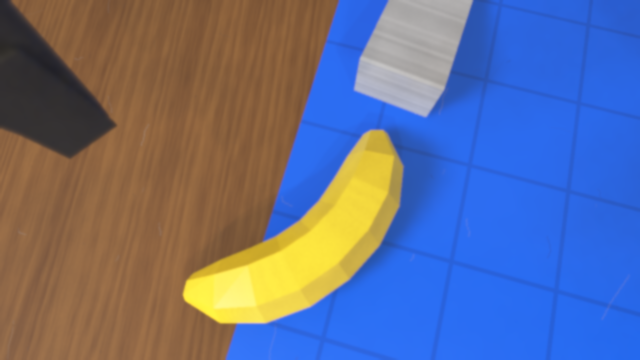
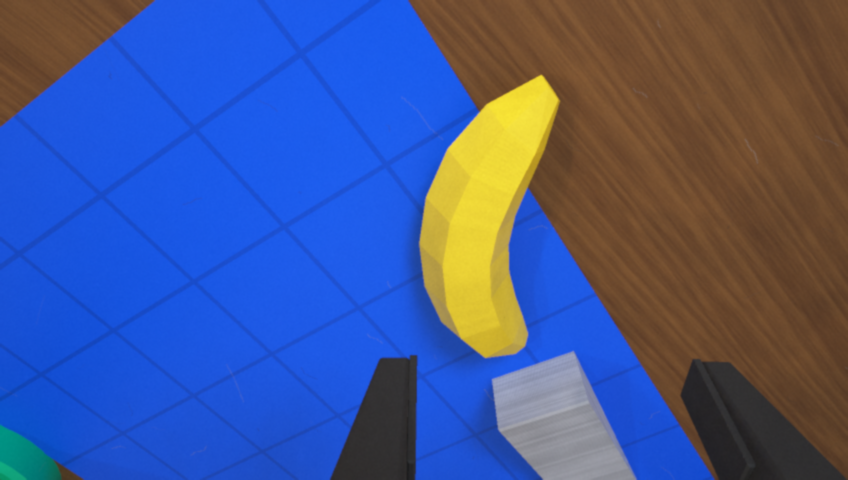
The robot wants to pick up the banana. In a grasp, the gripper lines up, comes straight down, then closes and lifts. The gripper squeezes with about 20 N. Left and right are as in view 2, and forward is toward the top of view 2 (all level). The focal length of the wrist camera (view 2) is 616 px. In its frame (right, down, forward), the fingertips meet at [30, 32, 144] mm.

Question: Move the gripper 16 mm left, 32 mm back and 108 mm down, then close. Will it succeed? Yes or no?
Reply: Yes

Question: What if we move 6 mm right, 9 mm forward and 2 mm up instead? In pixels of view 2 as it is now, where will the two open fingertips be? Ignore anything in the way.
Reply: [445, 350] and [726, 354]
